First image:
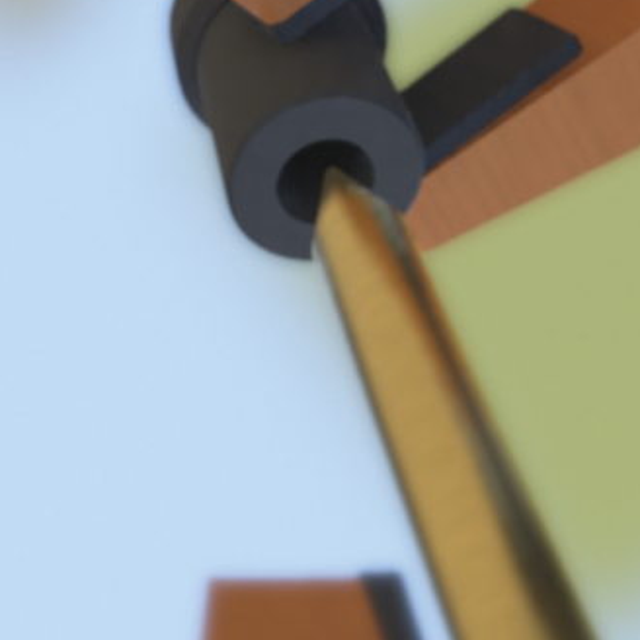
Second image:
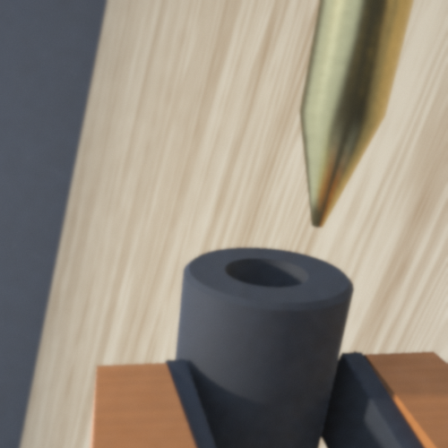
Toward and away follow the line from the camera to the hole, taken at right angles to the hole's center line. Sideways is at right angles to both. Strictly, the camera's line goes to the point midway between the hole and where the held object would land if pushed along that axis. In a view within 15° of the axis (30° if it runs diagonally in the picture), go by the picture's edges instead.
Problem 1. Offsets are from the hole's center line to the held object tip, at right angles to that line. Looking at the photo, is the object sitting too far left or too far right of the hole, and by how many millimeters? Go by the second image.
Too far right, 3 mm
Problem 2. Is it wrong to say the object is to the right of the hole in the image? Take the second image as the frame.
No
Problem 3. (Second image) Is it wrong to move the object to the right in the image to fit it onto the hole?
Yes
